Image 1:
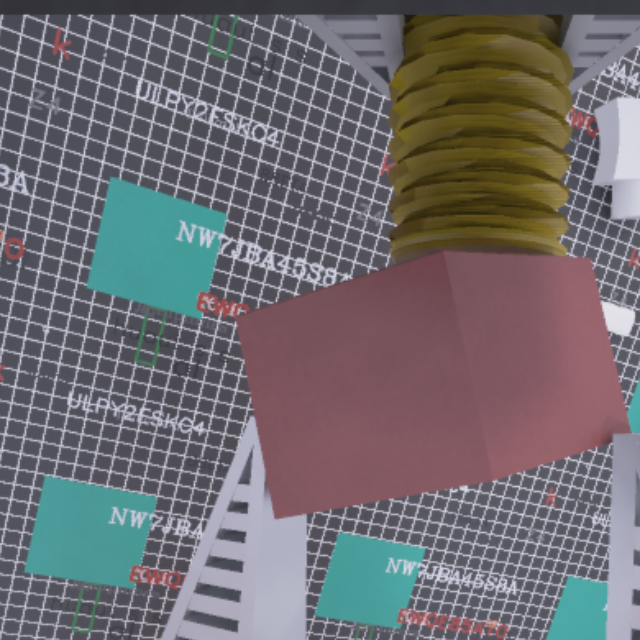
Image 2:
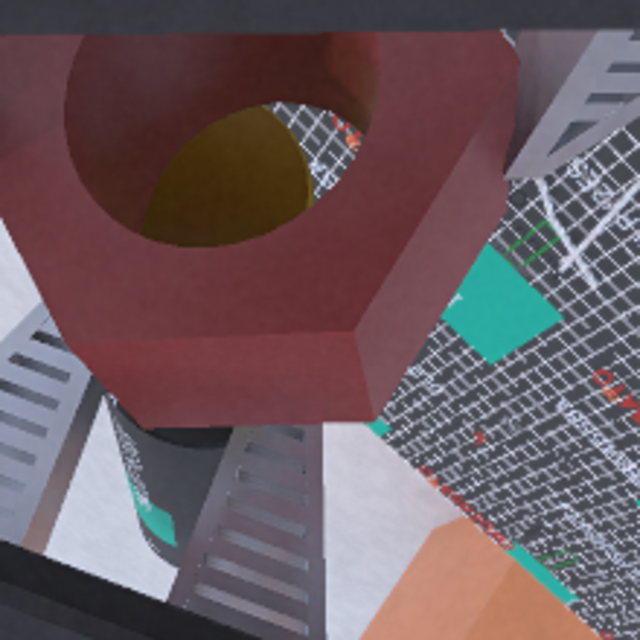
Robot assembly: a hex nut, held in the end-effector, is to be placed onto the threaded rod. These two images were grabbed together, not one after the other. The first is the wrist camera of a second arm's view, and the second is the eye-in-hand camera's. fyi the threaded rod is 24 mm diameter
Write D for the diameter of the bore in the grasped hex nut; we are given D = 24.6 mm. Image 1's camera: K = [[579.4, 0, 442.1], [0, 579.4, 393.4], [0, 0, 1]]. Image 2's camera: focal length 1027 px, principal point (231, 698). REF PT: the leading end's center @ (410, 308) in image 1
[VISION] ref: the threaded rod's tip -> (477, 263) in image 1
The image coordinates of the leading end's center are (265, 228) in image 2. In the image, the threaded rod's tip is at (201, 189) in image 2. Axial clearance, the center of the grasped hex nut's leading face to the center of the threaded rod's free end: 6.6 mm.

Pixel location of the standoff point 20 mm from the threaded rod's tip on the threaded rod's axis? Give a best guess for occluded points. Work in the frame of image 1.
(475, 415)
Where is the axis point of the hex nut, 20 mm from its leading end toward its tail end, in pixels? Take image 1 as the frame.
(444, 467)
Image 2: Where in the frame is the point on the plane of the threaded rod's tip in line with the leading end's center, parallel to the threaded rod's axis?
(262, 262)
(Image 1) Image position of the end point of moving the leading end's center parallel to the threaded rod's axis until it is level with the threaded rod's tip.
(410, 254)
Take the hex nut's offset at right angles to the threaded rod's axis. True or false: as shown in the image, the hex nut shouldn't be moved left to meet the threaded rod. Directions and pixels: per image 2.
False
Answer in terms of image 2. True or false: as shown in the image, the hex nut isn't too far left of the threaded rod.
True
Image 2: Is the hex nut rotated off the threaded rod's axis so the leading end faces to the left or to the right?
Right
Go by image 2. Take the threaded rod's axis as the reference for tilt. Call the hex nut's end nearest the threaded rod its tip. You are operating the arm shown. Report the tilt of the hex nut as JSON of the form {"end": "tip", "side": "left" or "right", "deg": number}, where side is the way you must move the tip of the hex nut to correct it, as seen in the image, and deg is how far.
{"end": "tip", "side": "left", "deg": 14}
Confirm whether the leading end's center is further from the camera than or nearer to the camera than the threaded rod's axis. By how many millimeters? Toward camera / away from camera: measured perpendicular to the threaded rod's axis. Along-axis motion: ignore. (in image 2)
Nearer, 7.3 mm
